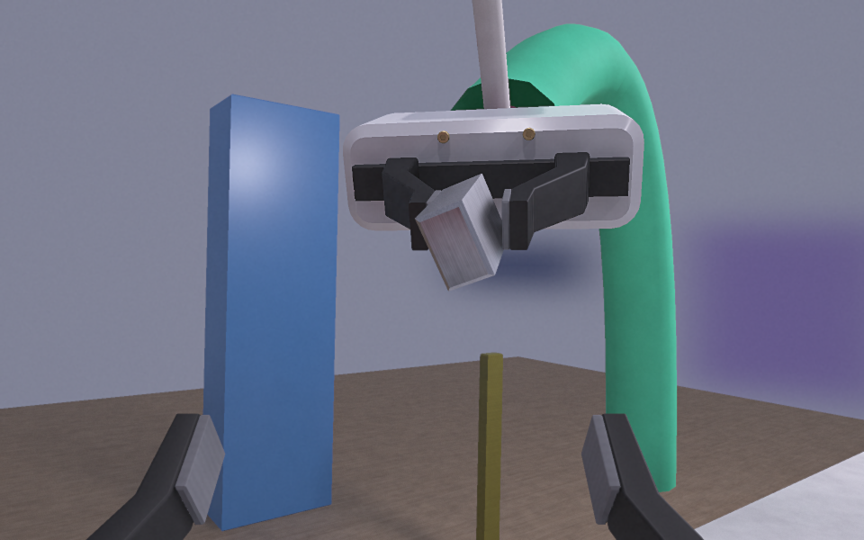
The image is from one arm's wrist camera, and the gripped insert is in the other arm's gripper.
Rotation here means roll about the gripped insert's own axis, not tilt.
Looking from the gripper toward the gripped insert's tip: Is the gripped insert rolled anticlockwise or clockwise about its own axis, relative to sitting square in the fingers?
Clockwise
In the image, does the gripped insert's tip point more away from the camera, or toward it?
Toward
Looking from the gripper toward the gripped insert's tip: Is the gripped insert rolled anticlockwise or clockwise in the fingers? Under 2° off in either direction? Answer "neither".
Clockwise
